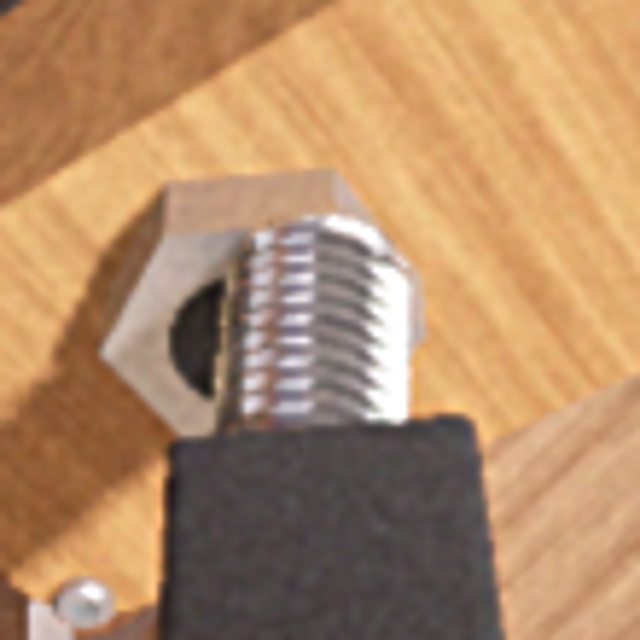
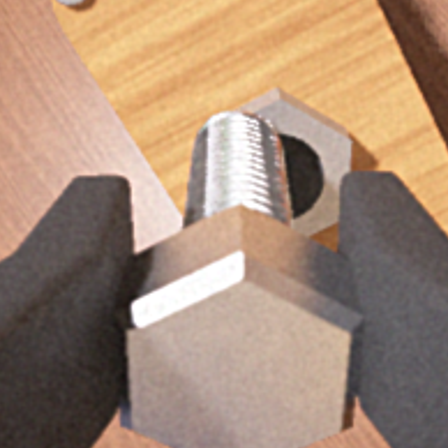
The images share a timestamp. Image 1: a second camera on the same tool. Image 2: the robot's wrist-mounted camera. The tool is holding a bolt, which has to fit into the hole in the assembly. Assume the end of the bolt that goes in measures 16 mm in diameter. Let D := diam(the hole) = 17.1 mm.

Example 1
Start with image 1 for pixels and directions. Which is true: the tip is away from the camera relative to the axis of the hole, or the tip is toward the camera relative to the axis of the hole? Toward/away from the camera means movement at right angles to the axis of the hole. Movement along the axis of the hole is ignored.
Toward
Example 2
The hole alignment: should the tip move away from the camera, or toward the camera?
Away
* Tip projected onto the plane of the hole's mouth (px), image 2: (237, 149)
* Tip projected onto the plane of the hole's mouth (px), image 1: (318, 278)
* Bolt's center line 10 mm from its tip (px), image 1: (313, 358)
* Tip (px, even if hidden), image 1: (318, 282)
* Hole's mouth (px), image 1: (262, 344)
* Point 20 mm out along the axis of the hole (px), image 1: (264, 502)
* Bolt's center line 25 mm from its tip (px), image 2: (237, 218)
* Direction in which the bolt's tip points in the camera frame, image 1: [0.07, -0.75, 0.66]
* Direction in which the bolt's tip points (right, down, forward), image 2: [-0.02, -0.42, 0.91]
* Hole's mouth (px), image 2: (277, 179)
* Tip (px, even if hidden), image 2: (237, 150)
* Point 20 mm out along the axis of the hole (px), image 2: (284, 226)
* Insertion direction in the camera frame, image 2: [-0.03, -0.35, 0.93]
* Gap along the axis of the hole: 0.6 mm
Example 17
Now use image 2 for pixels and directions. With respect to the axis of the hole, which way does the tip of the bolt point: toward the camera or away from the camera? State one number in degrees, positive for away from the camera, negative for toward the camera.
-3.8
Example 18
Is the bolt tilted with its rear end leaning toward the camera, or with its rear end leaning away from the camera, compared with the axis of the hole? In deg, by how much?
3.8 degrees away
